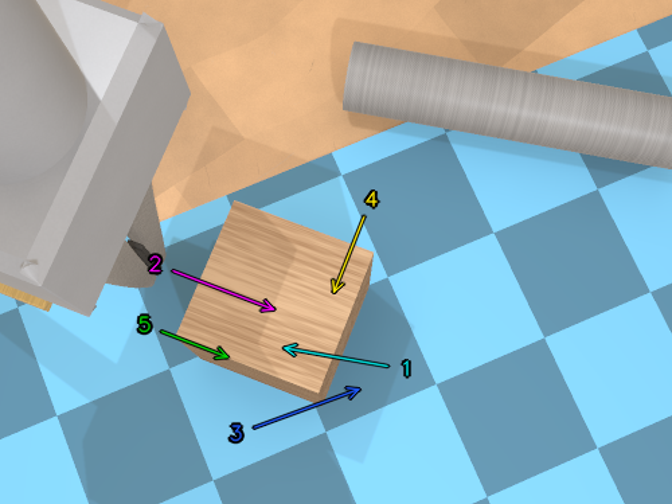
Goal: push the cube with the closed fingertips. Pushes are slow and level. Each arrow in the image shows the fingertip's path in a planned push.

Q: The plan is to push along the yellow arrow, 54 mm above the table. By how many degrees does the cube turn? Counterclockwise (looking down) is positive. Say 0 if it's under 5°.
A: -26

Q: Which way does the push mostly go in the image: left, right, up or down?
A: down

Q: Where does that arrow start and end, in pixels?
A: From [364, 216] to [334, 291]
